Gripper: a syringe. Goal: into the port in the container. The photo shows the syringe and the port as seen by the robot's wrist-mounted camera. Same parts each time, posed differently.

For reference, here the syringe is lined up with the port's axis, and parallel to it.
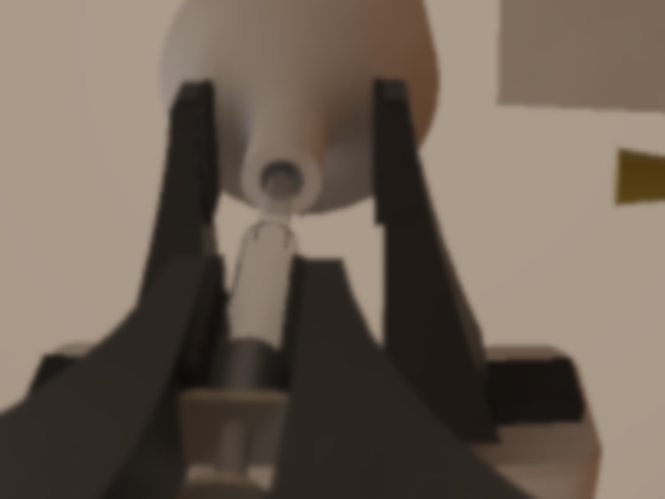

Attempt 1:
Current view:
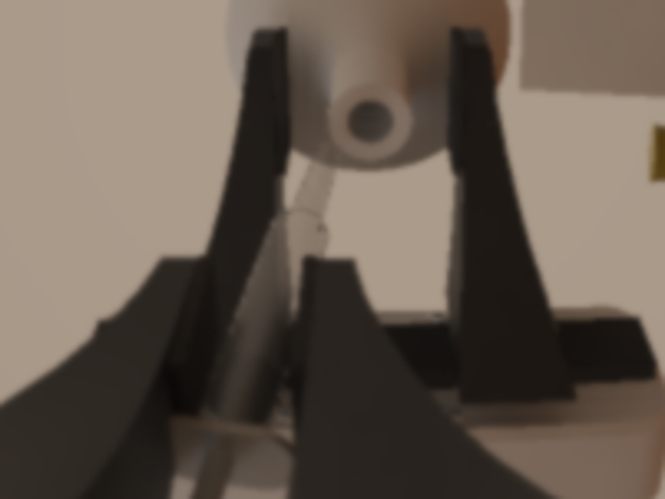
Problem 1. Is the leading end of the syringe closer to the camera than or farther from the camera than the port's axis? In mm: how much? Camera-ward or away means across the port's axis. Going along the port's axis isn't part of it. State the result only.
farther, 5.3 mm
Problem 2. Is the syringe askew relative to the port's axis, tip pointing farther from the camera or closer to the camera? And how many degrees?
closer, 9°
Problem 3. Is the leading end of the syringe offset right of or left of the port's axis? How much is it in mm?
left, 7.0 mm
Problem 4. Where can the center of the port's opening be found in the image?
(370, 121)
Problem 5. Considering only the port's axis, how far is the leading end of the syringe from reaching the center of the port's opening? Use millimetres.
2.0 mm

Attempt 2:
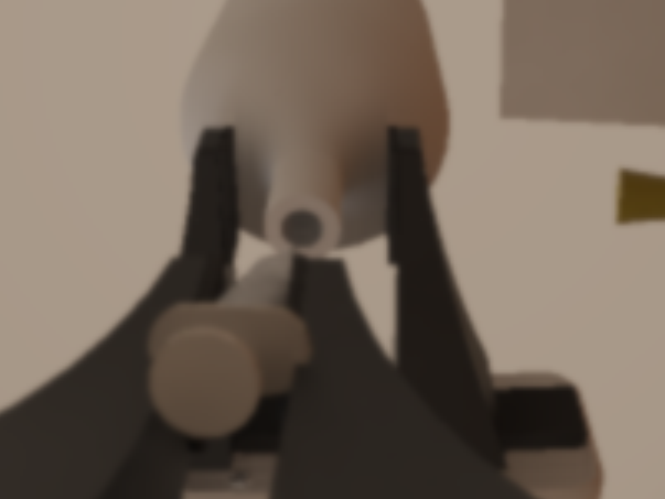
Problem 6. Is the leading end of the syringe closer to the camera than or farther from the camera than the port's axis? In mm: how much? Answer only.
farther, 1.4 mm
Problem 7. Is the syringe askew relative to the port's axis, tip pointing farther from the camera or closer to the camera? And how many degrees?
farther, 20°
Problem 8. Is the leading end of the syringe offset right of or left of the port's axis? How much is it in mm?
left, 1.1 mm
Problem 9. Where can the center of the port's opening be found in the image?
(302, 229)
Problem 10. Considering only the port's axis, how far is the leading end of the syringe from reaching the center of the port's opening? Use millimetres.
9.9 mm
